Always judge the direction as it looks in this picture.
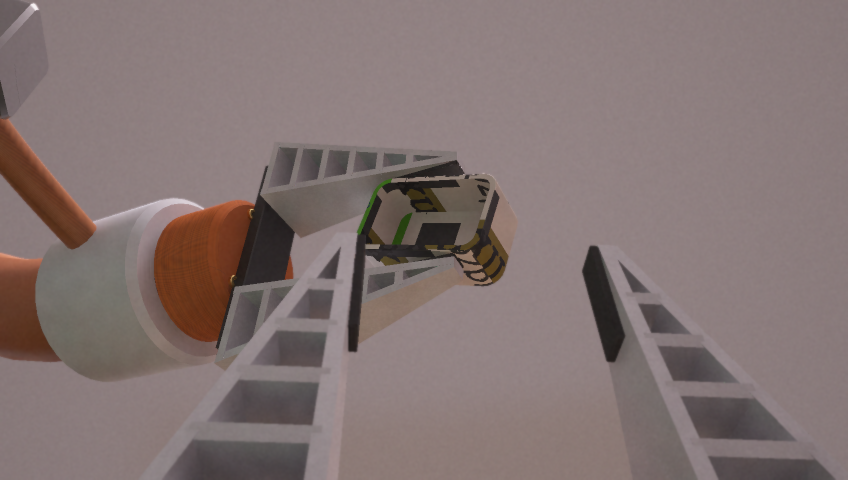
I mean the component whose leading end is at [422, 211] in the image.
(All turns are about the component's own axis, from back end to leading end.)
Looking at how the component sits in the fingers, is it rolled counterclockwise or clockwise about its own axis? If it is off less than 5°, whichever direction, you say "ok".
clockwise

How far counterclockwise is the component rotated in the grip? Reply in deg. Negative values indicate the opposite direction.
-16
